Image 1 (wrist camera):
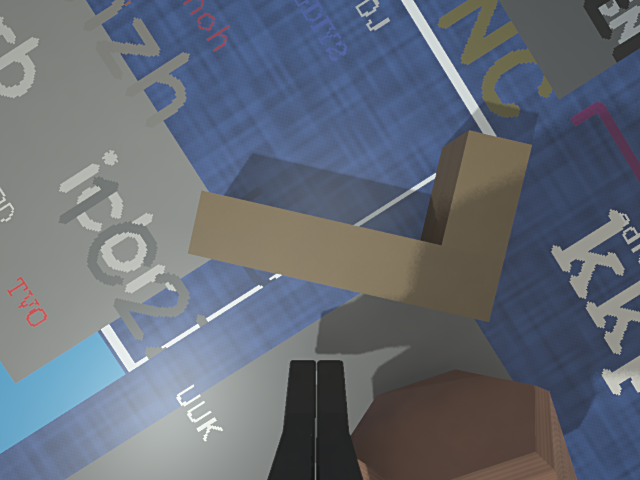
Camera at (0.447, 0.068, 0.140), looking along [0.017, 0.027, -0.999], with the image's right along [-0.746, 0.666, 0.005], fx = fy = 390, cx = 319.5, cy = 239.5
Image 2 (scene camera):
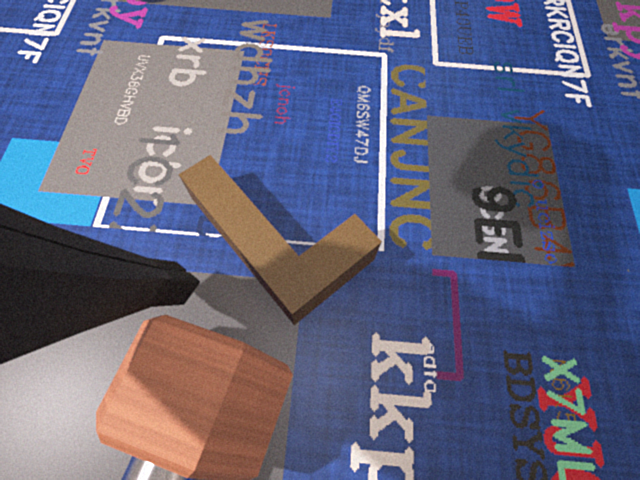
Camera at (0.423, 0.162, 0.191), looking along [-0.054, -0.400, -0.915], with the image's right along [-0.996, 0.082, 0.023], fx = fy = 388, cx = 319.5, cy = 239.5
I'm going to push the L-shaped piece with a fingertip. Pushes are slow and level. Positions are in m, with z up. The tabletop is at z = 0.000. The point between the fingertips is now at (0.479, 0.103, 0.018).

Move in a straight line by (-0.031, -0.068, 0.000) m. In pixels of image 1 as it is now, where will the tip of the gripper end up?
(245, 149)

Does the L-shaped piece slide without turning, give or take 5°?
No
